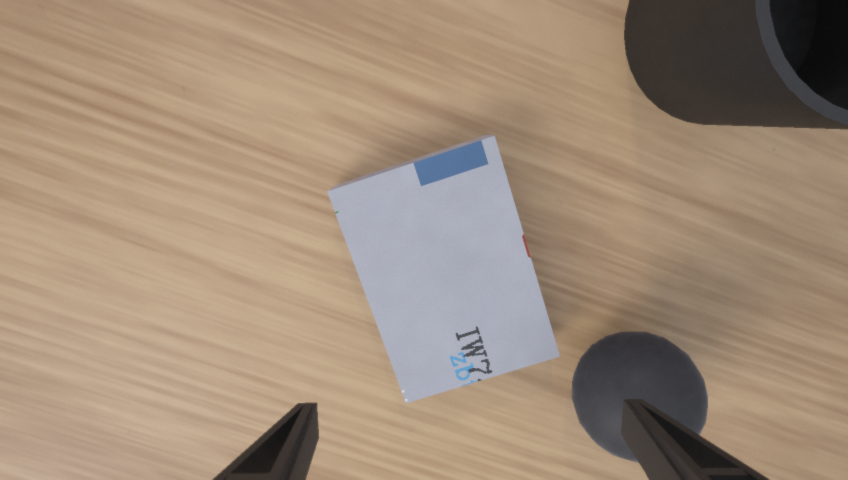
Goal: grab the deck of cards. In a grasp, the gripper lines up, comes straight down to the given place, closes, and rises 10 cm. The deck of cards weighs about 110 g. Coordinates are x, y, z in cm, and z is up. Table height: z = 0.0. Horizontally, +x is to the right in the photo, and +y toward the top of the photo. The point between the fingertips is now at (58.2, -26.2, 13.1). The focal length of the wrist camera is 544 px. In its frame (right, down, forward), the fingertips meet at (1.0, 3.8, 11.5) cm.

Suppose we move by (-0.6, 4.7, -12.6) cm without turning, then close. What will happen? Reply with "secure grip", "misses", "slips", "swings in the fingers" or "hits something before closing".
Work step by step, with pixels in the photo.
Open fingertips: (354, 152) and (507, 151)
Their height above the table: 0.5 cm
Way in: clear.
The fingers overlap it by 1.5 cm from their tips.
They meet a corner or a slope.
That's too steep for friction to hold.
Answer: slips
